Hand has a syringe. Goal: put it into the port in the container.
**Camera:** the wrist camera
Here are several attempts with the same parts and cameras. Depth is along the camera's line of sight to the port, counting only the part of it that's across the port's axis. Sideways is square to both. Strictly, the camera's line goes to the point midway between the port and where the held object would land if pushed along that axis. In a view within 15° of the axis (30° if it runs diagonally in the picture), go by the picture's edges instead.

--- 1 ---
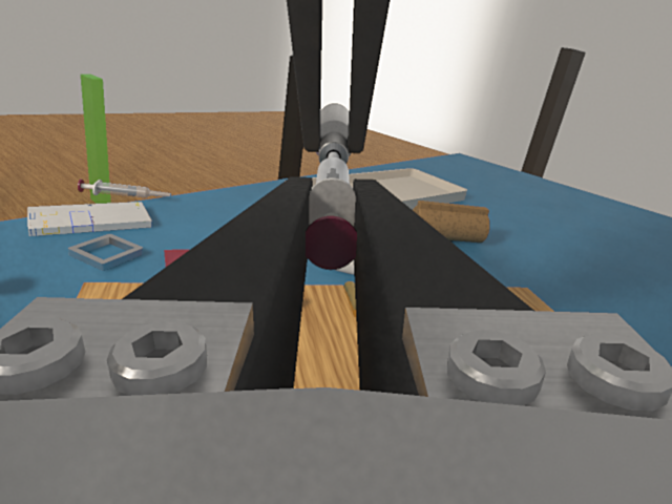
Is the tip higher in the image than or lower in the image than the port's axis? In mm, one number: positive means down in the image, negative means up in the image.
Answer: 0
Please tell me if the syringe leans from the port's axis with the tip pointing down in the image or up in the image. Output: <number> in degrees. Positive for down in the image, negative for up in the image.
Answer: 0
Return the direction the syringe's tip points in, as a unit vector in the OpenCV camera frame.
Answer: [0.00, -0.42, 0.91]
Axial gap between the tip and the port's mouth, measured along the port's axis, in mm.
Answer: Hard to tell from nearly end-on: about 0 to 3 mm. A look from the side would help.

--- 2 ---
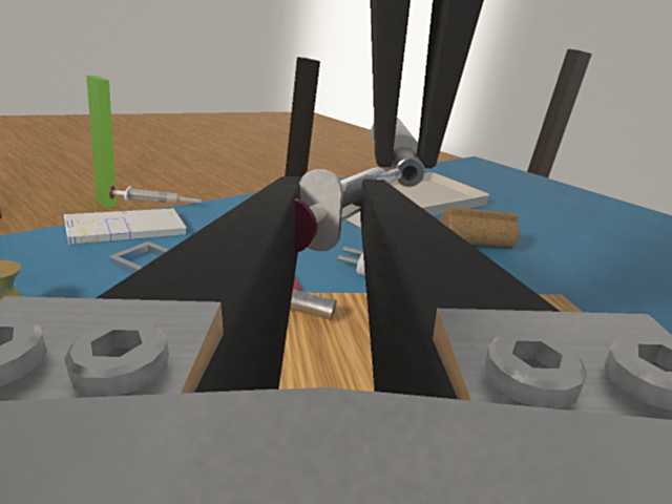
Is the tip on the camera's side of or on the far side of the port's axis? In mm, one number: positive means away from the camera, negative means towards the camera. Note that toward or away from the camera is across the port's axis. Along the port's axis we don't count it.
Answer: -3
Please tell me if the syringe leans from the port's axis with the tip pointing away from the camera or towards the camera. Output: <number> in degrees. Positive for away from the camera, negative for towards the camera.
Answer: 17
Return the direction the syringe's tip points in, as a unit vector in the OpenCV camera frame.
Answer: [0.40, -0.29, 0.87]
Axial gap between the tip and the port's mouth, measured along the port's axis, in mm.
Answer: 3 mm

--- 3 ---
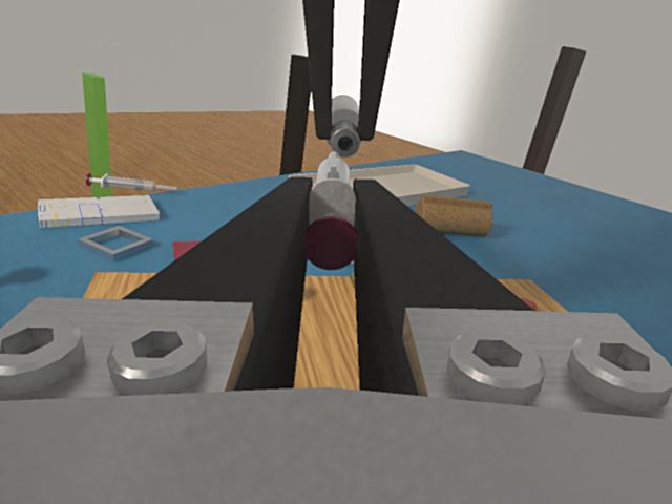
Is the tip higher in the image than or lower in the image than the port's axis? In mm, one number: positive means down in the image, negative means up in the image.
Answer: 4
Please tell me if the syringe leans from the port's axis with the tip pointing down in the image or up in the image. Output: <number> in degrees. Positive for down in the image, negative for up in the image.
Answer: 0
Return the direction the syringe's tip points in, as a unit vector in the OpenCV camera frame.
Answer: [0.01, -0.42, 0.91]
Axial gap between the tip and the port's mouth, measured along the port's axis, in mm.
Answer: Hard to tell from nearly end-on: about 0 to 10 mm. A look from the side would help.

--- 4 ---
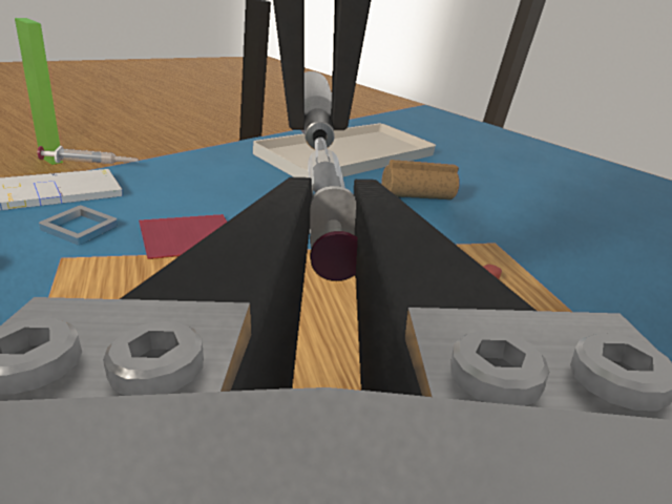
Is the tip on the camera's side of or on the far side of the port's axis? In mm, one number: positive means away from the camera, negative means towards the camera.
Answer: 0
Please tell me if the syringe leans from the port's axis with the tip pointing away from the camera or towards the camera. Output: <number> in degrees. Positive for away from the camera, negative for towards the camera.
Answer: 0
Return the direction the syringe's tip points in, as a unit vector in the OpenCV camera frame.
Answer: [-0.08, -0.51, 0.85]
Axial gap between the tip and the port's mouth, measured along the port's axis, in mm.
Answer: 7 mm

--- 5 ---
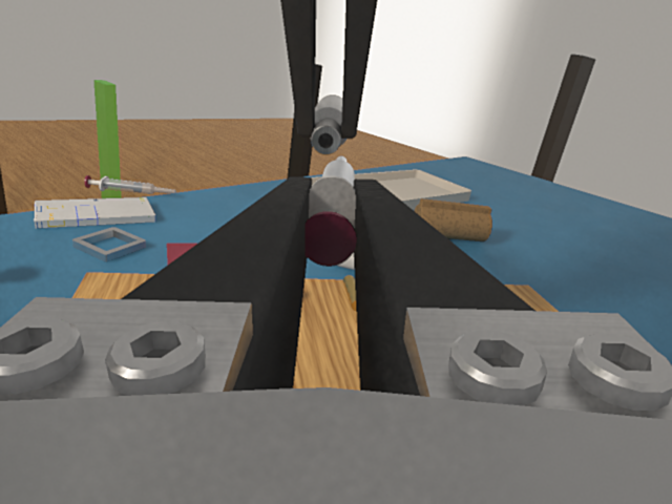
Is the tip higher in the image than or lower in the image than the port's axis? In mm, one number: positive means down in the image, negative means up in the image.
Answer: 7
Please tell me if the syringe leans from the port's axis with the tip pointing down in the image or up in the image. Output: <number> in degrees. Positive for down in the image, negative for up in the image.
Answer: 1
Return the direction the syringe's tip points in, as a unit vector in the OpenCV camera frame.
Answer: [0.05, -0.39, 0.92]
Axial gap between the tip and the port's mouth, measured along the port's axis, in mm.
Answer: Hard to tell from nearly end-on: about 0 to 8 mm. A look from the side would help.

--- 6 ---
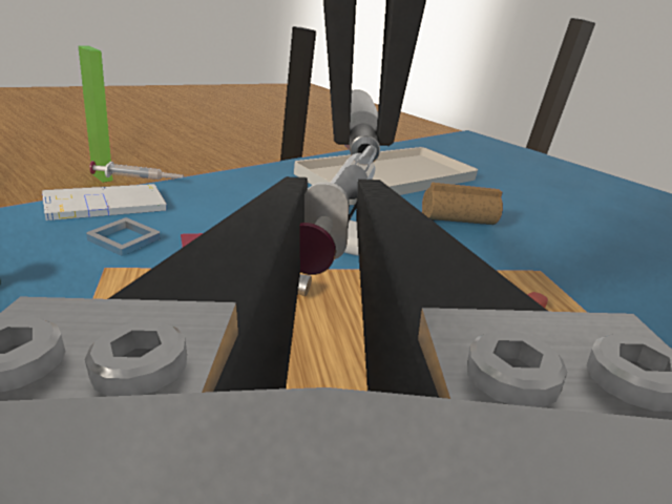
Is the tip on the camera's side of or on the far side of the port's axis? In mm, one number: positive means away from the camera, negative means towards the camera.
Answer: 0
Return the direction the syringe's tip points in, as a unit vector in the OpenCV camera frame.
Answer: [0.24, -0.46, 0.86]
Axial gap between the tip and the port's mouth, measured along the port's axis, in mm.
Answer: 2 mm
